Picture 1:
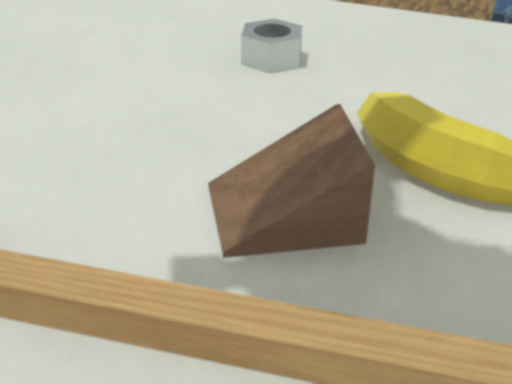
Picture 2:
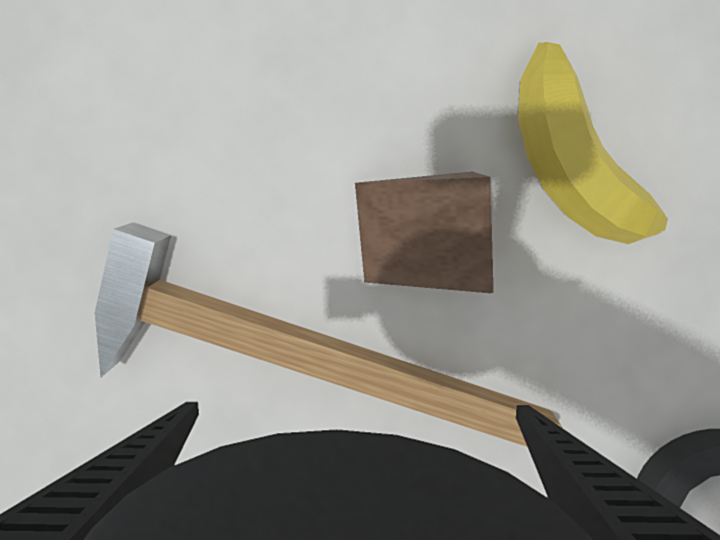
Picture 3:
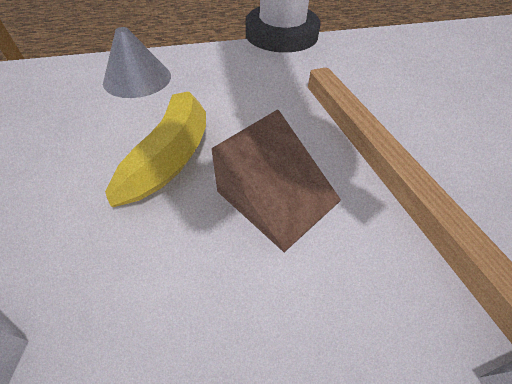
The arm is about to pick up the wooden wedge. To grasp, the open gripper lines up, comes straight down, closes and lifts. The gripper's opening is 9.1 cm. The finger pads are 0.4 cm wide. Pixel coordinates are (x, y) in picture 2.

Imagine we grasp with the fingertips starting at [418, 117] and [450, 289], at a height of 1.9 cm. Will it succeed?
Yes.

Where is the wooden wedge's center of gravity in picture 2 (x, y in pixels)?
[436, 230]
